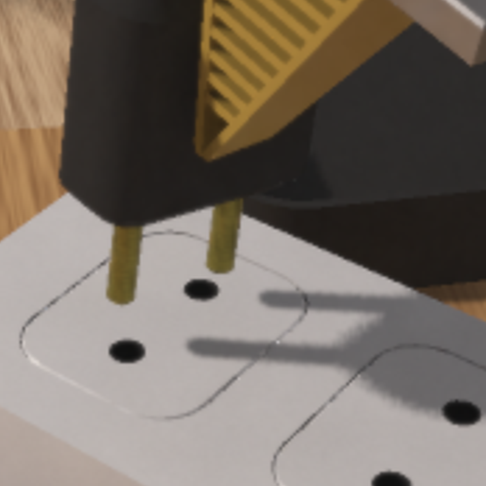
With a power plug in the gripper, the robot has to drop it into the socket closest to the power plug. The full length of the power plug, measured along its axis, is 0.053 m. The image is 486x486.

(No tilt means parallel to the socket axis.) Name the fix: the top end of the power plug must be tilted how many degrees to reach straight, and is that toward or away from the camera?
7 degrees toward the camera
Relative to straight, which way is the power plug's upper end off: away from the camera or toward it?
Its upper end is off away from the camera.
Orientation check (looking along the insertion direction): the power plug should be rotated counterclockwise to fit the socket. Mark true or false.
True
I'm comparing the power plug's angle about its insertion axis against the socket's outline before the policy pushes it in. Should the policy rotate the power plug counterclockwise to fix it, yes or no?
Yes.
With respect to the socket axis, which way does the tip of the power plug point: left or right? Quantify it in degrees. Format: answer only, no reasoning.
5° left
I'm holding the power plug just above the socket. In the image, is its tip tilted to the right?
No
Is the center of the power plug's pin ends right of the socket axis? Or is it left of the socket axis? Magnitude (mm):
0.7 mm right
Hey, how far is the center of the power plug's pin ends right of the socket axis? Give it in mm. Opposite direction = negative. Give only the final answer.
0.7
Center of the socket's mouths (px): [165, 319]
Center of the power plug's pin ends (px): [170, 283]
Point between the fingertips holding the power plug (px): [180, 93]
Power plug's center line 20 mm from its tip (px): [185, 168]
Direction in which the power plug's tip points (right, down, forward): [-0.07, 0.86, 0.50]
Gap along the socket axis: 6.3 mm
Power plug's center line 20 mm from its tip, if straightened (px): [173, 175]
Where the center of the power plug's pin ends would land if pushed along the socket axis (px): [169, 315]
